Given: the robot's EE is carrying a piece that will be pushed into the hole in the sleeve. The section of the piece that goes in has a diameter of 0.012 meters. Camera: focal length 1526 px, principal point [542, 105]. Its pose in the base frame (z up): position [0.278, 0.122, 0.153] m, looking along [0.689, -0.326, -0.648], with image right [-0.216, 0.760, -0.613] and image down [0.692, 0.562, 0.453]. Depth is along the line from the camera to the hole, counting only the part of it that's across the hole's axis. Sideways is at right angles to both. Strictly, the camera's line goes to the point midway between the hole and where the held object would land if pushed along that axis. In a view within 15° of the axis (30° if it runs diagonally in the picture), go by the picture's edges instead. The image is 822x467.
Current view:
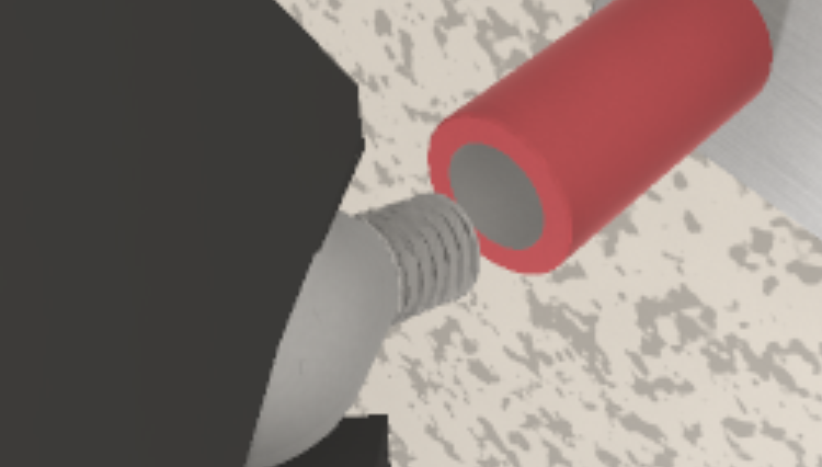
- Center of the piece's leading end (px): [443, 245]
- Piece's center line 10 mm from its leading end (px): [372, 270]
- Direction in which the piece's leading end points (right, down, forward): [0.66, -0.19, 0.73]
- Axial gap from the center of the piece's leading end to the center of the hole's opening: 10 mm
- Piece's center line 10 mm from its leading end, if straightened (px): [378, 296]
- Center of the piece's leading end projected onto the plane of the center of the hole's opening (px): [502, 198]
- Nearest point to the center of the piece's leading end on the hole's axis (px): [435, 243]

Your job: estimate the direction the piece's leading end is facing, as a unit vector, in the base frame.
[0.23, 0.16, -0.96]

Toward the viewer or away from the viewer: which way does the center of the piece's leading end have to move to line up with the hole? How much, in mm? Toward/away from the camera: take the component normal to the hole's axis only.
1 mm away

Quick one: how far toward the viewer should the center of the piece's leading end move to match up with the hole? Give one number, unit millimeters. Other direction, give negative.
-1

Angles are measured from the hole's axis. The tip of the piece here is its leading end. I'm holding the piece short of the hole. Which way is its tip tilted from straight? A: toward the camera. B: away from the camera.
B

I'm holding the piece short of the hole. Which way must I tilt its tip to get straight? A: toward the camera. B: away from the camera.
A

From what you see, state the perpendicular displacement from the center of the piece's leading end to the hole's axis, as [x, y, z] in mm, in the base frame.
[0.5, -0.9, 0.0]
